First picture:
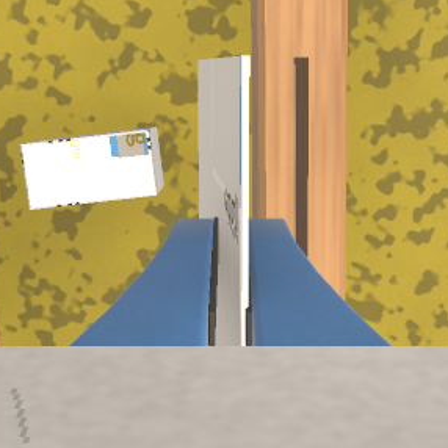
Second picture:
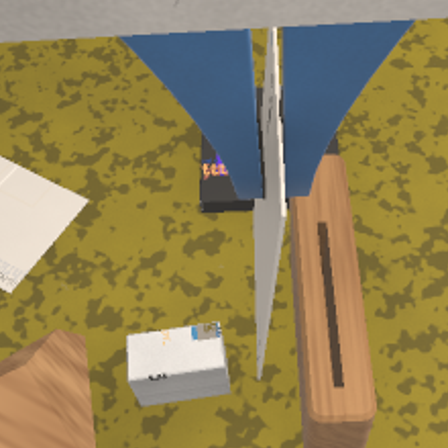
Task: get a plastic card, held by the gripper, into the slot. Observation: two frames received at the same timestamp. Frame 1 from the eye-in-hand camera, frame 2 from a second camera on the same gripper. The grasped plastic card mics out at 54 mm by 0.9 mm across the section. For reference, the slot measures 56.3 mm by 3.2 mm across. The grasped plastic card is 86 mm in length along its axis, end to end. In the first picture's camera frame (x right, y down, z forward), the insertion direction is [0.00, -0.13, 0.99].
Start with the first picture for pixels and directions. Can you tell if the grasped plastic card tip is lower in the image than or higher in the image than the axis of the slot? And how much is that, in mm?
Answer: higher, 0.2 mm
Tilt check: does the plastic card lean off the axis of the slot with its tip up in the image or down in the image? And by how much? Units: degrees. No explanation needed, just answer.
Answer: up, 2.4°
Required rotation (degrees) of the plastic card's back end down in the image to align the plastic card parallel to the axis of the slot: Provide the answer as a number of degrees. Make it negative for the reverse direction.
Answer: -2.4
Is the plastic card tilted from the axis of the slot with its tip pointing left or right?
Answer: left
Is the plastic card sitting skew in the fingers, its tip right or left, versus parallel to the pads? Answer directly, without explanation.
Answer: left
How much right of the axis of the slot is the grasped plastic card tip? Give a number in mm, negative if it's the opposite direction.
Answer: -22.0
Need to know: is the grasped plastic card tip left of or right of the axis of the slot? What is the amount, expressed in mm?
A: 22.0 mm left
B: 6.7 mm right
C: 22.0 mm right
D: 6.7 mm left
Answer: A
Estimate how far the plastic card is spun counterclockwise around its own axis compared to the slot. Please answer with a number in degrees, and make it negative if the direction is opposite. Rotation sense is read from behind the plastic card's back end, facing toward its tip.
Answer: -0.6
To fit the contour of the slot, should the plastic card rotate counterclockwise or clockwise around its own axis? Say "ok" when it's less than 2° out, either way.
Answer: ok
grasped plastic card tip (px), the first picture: [200, 188]
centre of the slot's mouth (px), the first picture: [301, 186]
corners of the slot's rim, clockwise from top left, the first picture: [293, 57], [308, 57], [308, 310], [293, 310]
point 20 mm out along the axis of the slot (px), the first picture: [309, 196]
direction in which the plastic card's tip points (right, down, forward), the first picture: [-0.09, -0.17, 0.98]
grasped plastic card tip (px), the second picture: [256, 291]
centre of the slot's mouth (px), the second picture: [329, 299]
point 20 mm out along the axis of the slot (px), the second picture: [332, 265]
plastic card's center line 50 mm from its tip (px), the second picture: [266, 199]
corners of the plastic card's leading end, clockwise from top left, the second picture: [253, 218], [256, 218], [260, 374], [257, 374]
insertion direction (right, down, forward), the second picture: [0.05, 0.54, 0.84]
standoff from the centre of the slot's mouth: 6.1 mm
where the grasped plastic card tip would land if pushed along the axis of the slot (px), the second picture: [257, 301]
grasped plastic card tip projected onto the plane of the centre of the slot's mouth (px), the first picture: [201, 185]
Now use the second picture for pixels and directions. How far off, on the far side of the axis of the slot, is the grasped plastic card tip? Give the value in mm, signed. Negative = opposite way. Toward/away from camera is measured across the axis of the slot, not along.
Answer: -0.8
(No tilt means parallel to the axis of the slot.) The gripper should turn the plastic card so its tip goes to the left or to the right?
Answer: So the tip goes to the right.
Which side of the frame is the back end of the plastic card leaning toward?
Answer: Right
